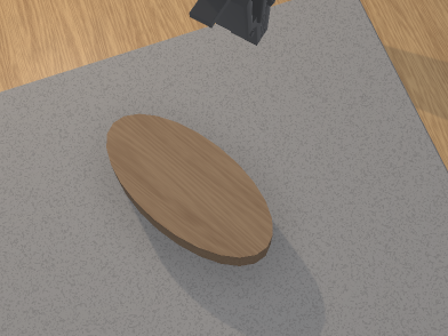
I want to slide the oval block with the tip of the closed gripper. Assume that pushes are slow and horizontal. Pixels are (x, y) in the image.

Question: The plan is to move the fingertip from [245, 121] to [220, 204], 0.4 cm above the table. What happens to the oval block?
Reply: It slides, and turns clockwise by about 30° (seen from above).
